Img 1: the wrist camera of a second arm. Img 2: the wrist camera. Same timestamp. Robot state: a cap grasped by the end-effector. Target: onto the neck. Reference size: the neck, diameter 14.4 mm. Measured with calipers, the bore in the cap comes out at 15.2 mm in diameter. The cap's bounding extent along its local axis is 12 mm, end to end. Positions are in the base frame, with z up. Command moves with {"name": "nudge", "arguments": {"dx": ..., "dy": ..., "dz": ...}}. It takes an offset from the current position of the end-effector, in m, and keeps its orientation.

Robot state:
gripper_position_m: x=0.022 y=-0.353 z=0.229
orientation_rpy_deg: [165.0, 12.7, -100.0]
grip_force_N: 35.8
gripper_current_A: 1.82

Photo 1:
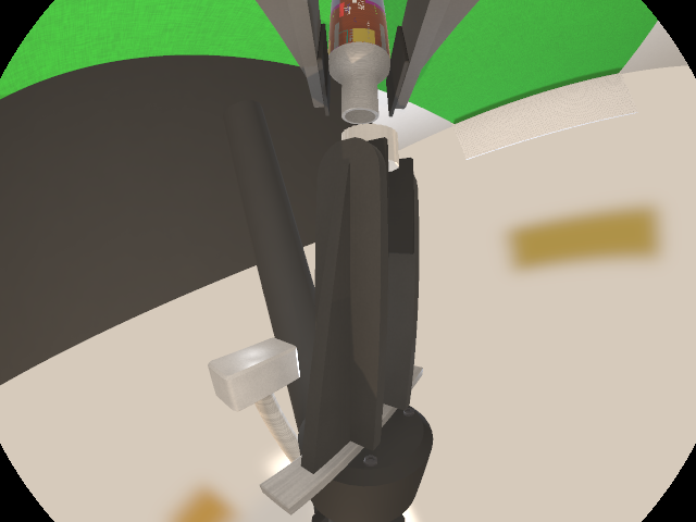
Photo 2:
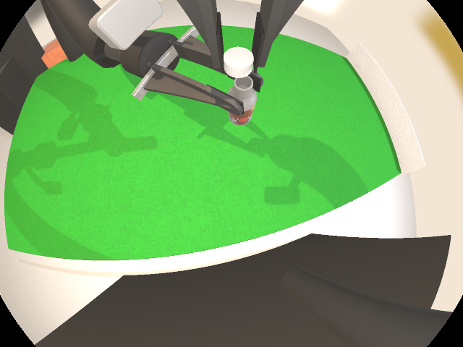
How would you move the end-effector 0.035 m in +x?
{"name": "nudge", "arguments": {"dx": 0.035, "dy": 0.000, "dz": 0.000}}
